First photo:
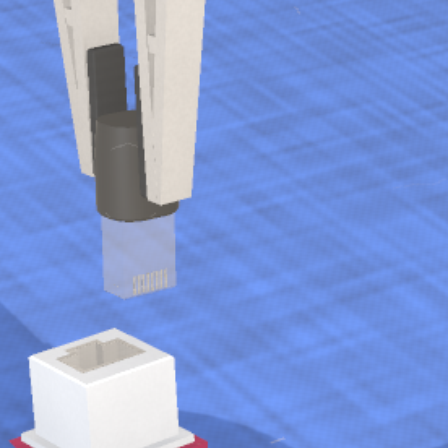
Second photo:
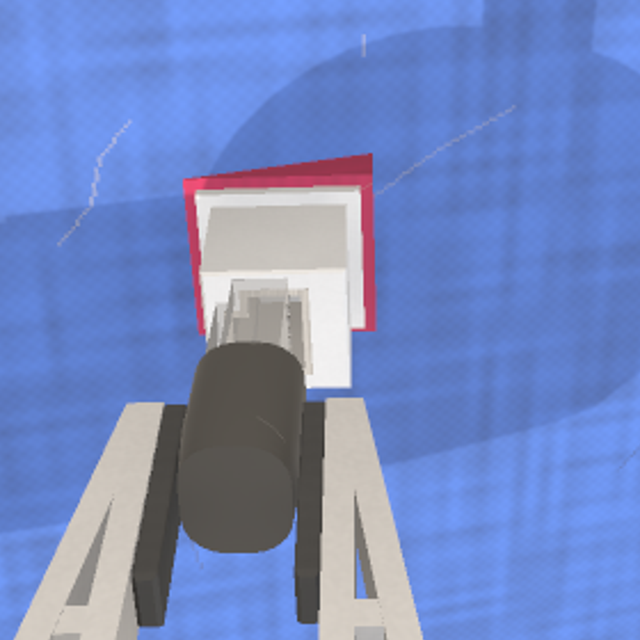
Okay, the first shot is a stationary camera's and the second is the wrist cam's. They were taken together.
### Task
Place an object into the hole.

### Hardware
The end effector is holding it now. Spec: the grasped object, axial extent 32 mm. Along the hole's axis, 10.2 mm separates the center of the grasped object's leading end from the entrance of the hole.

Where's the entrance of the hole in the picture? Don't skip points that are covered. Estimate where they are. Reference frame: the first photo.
(101, 355)
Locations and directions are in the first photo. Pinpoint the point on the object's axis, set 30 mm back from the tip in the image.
(135, 131)
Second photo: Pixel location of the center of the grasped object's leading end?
(263, 318)
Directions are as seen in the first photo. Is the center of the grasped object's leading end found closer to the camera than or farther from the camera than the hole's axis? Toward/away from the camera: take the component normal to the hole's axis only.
Farther
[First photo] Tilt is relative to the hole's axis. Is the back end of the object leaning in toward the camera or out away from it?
away
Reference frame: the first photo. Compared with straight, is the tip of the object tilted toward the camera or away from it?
The tip is tilted 3.0° toward the camera.
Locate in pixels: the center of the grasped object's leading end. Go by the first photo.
(140, 288)
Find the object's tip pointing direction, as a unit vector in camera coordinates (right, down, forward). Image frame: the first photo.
[-0.01, 0.94, 0.34]
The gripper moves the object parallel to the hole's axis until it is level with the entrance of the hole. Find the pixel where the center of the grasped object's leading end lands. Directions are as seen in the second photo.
(267, 270)
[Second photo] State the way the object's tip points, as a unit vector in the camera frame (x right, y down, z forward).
[0.01, -0.42, 0.91]
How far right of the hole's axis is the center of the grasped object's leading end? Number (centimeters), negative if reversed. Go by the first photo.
+0.8
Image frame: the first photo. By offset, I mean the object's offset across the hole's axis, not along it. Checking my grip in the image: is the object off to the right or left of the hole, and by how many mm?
Right, 8 mm
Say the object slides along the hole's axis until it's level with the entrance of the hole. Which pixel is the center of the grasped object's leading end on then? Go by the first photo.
(143, 339)
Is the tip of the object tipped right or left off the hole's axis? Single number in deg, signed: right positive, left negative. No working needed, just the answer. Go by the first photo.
-2.3
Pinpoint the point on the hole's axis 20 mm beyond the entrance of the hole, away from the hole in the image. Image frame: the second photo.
(268, 437)
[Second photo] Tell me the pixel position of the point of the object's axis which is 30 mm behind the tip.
(238, 484)
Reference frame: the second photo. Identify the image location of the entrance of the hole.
(276, 332)
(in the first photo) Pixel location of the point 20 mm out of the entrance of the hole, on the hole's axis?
(93, 254)
